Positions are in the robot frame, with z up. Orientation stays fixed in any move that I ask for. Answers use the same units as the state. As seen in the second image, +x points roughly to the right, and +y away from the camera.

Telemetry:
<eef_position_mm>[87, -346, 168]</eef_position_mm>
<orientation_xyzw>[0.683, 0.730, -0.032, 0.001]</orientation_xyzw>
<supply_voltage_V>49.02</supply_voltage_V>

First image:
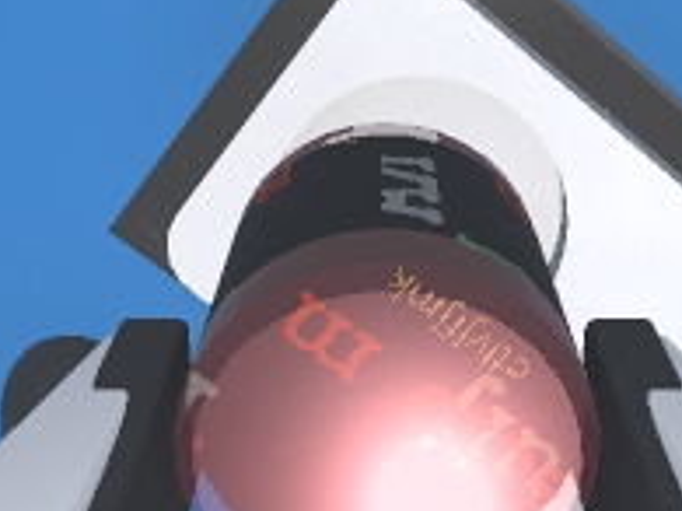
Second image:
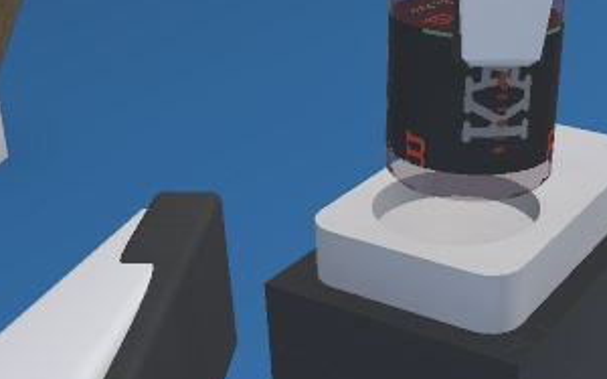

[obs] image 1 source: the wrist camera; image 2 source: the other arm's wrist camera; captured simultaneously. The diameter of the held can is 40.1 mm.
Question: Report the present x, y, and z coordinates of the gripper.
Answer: [87, -346, 168]
